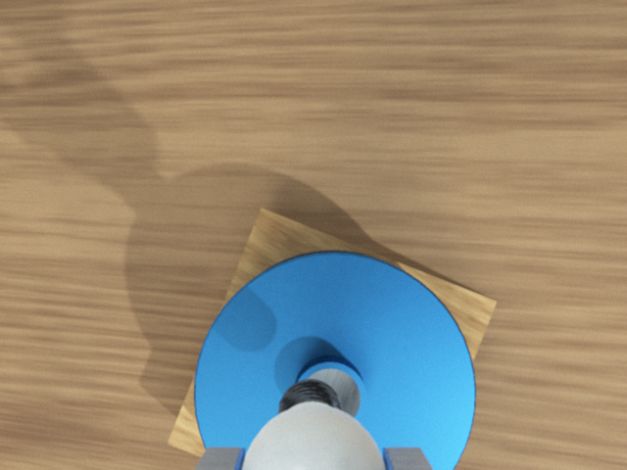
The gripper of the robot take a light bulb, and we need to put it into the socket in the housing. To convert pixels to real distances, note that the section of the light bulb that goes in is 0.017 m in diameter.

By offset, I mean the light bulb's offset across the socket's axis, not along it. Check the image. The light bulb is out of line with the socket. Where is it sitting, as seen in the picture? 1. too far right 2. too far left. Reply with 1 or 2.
2
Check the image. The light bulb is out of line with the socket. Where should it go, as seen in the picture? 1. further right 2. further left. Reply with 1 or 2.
1
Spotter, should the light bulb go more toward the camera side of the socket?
No
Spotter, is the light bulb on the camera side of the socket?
Yes
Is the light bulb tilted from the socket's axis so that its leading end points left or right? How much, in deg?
2° left
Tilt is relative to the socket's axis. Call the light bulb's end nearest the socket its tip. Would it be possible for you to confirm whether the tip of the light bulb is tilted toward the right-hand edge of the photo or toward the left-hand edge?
It is tilted toward the left-hand edge.
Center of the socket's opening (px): (330, 399)
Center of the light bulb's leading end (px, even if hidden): (310, 409)
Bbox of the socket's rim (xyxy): [299, 368, 360, 429]
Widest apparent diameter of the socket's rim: 61 px
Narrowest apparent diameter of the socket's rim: 60 px
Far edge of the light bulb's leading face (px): (311, 437)
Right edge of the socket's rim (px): (360, 397)
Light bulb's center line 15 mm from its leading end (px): (311, 434)
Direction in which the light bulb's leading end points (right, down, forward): [-0.03, -0.01, 1.00]
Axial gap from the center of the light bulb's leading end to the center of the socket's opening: 14.8 mm
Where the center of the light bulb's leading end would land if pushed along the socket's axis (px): (310, 389)
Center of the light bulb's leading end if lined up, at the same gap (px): (332, 419)
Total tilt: 2°
